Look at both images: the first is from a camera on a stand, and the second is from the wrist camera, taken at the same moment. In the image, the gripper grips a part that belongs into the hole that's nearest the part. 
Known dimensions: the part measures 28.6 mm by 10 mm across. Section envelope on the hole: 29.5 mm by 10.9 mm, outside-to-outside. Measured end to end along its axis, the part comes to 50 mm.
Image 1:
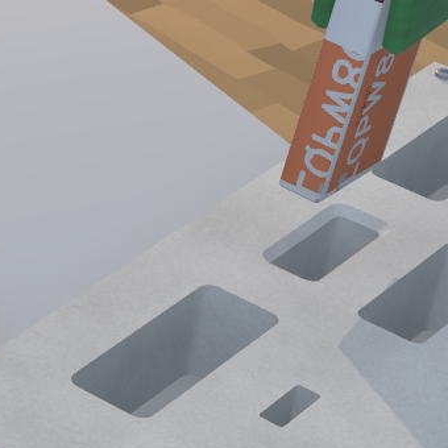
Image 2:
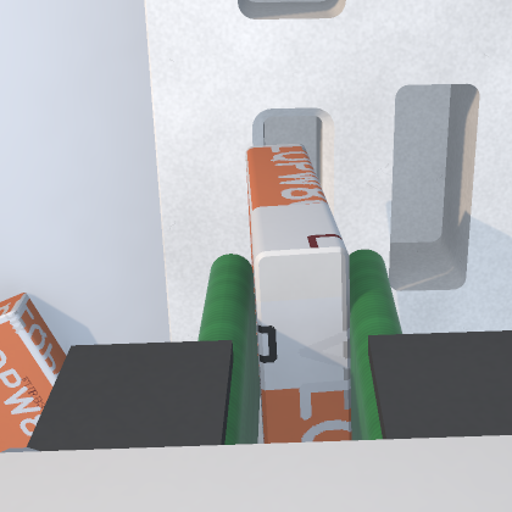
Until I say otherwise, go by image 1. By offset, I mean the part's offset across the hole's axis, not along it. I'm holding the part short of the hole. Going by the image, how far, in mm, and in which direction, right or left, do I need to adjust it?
2.7 mm, right

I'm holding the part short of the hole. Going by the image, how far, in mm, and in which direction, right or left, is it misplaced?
2.7 mm, left

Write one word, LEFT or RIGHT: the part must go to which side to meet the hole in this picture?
RIGHT

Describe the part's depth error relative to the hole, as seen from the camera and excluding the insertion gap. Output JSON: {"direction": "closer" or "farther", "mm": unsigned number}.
{"direction": "farther", "mm": 1.4}

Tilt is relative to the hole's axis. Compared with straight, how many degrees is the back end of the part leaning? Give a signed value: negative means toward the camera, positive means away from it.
+3°

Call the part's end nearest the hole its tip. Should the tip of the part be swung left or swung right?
It should be swung right.
